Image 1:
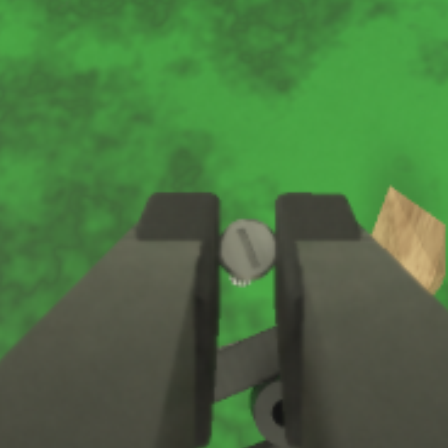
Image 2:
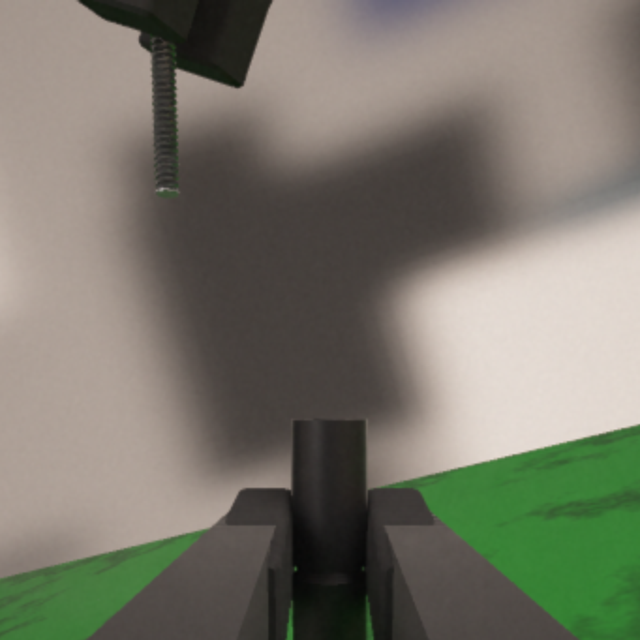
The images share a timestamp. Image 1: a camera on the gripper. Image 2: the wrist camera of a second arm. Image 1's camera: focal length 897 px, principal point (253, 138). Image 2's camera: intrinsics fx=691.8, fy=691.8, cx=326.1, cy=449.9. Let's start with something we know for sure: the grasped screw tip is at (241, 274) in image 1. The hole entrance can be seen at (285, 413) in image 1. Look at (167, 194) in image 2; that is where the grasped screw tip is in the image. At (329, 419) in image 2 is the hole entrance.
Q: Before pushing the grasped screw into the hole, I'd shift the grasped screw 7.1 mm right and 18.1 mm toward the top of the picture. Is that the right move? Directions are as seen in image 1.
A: Not yet. That move goes the wrong way. Shift the grasped screw 7.1 mm right and 18.1 mm toward the bottom of the picture. Then slide it straight in.
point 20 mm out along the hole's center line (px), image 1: (296, 425)
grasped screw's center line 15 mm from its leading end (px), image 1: (244, 261)
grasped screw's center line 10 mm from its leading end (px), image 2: (164, 109)
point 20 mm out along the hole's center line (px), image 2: (328, 253)
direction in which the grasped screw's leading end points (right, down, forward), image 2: [0.02, 1.00, 0.06]
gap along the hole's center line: 27.1 mm
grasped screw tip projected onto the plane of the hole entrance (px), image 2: (171, 419)
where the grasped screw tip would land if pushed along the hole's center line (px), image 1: (238, 288)
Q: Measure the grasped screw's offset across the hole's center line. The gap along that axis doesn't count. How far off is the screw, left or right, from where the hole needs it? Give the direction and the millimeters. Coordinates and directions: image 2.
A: 19.3 mm left
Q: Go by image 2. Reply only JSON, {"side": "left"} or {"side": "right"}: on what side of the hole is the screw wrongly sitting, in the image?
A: {"side": "left"}
